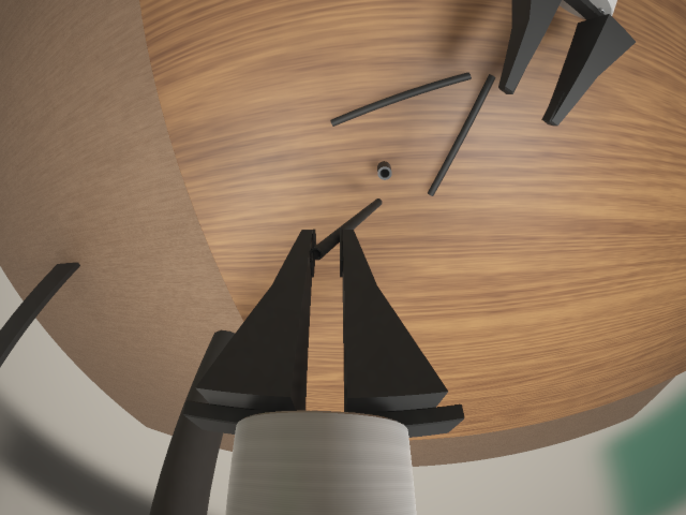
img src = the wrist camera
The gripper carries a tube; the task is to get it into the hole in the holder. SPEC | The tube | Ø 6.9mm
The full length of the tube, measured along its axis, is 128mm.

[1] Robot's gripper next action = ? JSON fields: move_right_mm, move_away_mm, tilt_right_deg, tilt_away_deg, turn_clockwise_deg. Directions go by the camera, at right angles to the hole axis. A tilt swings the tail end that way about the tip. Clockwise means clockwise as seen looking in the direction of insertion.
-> {"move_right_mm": 7.3, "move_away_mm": -21.6, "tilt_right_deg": 14, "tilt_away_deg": 15, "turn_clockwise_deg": 0}

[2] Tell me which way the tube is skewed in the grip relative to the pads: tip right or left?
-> Right

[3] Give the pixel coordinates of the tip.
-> (378, 202)

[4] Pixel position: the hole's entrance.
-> (384, 173)

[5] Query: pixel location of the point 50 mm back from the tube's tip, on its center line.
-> (362, 215)

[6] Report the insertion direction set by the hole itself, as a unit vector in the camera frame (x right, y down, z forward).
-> [0.09, -0.59, 0.80]

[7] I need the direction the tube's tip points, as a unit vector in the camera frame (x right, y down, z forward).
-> [0.34, -0.36, 0.87]

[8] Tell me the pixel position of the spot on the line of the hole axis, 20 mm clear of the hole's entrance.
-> (385, 181)

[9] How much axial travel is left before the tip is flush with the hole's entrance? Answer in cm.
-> Can't tell exactly at this size: roughly 0 to 2.3 cm. A closer look would settle it.

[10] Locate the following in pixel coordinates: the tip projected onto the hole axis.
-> (385, 178)

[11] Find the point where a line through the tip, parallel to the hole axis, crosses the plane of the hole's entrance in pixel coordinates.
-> (378, 195)
